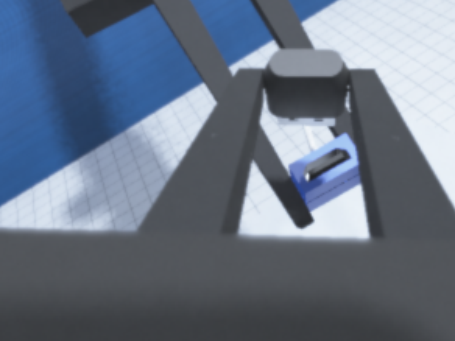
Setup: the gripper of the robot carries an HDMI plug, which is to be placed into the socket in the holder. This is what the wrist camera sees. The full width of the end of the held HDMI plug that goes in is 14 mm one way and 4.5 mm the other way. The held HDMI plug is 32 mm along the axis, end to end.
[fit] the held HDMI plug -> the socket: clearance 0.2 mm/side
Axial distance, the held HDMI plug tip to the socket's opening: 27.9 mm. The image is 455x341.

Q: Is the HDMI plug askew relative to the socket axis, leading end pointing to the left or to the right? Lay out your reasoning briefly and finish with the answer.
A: Leading end at (306, 117)
30 mm back along its center line: (306, 65)
If it were straight, that would be at (300, 65)
The difference has a component of 5.6 px to the right
At about 4.73 px/mm, that's 5.6 / 4.73 = 1.2 mm
Its tail end leans asin(1.2 / 30) = 2° that way, so its leading end points to the left
Answer: left

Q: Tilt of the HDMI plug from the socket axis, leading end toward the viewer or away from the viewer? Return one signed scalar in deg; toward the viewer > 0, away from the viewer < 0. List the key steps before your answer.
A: If it were straight, the HDMI plug would be seen about 22° from end-on
It's seen about 21° from end-on
Its tail end leans 22 - 21 = 1° toward the viewer, so its leading end points away from the viewer
Answer: -1

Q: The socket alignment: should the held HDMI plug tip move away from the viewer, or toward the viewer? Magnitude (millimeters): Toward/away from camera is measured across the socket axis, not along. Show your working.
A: Leading end at (306, 117), socket at (325, 163)
Gap along the axis ≈ 27.9 mm
Pushed straight in, it lands at (310, 153)
Its miss has a component of 11.0 px away from the viewer
Scale that way ≈ 3.34 px/mm
Offset = 11.0 / 3.34 = 3.3 mm
Answer: toward, 3.3 mm

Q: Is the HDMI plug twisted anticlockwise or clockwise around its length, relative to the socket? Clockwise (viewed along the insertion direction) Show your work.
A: Across its leading end, its midline runs from (278, 117) to (334, 118)
Matched to the socket, that would run from (281, 130) to (330, 104)
So it's rolled about 30° clockwise
Answer: clockwise

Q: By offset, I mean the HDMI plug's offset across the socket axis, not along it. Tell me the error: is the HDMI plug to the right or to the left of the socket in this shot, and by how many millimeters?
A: To the left, 4.2 millimeters

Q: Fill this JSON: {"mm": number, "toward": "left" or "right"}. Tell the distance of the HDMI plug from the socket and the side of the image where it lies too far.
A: {"mm": 4.2, "toward": "left"}
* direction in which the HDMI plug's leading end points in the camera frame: [0.08, 0.44, 0.90]
